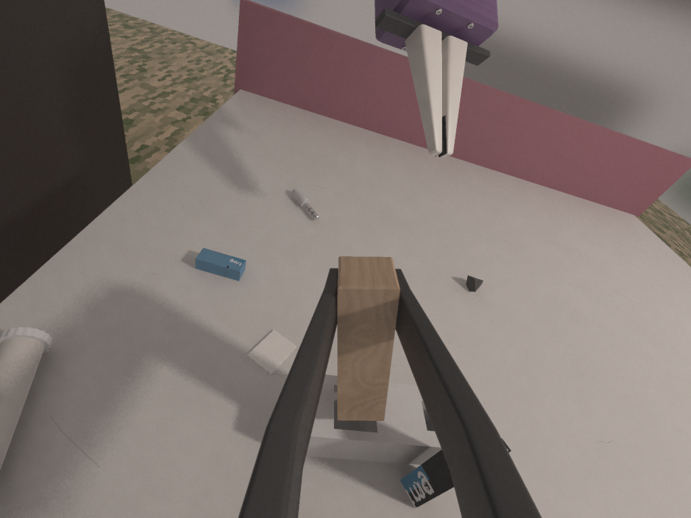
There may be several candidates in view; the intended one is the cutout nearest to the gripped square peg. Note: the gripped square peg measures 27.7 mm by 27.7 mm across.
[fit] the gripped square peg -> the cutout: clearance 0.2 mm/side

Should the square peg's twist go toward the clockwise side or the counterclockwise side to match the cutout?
counterclockwise
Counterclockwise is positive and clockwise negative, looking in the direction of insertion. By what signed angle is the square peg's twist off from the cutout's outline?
-3°
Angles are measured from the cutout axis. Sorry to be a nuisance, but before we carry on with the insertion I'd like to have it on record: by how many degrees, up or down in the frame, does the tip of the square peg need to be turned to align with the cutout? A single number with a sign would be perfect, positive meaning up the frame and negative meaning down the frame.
+11°
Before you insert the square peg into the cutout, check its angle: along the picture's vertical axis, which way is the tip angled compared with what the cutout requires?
Down
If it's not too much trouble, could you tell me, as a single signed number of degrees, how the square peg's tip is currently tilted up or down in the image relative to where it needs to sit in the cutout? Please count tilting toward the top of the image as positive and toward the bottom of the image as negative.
-11°
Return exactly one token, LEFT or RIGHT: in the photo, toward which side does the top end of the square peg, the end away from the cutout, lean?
LEFT
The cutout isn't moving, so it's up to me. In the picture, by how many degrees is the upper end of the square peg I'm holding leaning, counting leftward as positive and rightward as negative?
15°
